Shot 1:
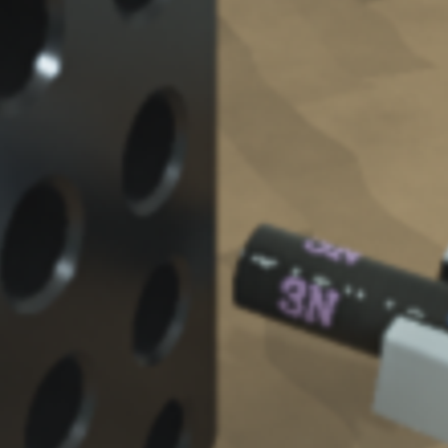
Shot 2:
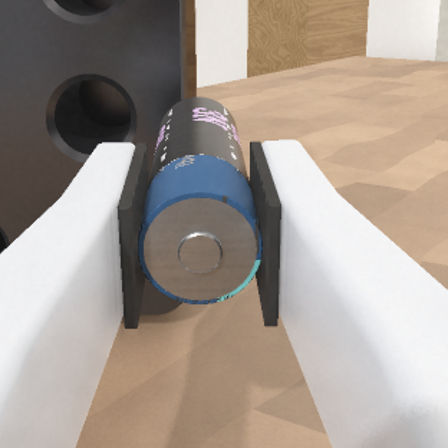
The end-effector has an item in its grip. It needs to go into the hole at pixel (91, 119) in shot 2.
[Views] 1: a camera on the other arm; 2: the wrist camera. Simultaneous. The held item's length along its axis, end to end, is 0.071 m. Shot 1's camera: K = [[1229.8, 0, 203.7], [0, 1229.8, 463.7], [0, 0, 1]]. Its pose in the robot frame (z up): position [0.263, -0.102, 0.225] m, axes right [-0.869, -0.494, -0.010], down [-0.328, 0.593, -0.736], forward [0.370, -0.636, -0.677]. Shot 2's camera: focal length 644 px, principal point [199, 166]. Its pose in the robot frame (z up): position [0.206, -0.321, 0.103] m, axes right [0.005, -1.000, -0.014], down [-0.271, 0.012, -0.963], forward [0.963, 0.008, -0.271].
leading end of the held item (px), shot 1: [251, 265]
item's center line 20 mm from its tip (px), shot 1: [328, 292]
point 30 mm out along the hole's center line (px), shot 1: [284, 351]

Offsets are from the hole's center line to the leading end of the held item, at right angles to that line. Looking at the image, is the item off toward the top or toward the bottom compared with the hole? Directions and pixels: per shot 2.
It's off toward the bottom of the image.
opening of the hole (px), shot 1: [162, 311]
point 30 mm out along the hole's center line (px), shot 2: [70, 145]
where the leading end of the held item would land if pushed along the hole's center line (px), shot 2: [198, 129]
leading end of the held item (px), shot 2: [198, 134]

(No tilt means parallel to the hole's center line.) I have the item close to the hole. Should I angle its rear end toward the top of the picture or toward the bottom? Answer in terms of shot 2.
Top

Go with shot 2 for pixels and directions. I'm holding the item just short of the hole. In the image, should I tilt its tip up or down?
Down
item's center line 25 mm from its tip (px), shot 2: [198, 164]
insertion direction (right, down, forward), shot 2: [0.00, -0.27, 0.96]
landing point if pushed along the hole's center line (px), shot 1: [227, 258]

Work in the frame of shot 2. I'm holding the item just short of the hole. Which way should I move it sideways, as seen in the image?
Left.

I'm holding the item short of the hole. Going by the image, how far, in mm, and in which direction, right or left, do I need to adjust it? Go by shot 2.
29.7 mm, left

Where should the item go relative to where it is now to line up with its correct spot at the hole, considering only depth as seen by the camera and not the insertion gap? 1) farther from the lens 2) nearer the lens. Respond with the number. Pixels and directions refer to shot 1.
2
